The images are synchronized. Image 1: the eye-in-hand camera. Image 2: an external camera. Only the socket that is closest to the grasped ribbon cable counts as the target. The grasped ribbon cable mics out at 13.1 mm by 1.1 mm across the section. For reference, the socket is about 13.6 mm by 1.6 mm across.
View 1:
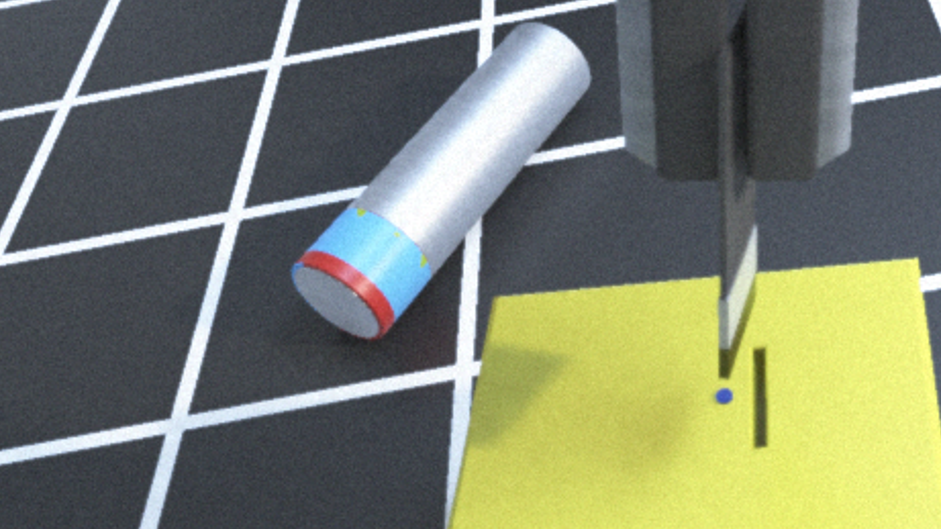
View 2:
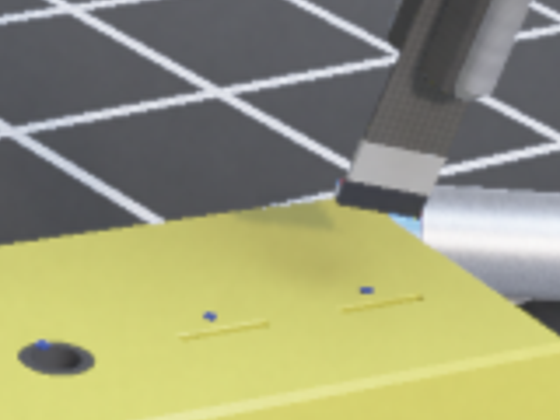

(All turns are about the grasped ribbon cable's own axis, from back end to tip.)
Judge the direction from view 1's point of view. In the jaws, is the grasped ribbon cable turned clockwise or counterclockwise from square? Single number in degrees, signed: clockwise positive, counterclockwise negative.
12.5
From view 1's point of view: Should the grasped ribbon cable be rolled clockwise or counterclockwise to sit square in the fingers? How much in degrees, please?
counterclockwise, 12.5°
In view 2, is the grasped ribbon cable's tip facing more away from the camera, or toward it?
away
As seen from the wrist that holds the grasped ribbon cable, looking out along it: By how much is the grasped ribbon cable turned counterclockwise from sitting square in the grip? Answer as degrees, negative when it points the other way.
-12.5
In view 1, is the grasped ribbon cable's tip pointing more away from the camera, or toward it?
away
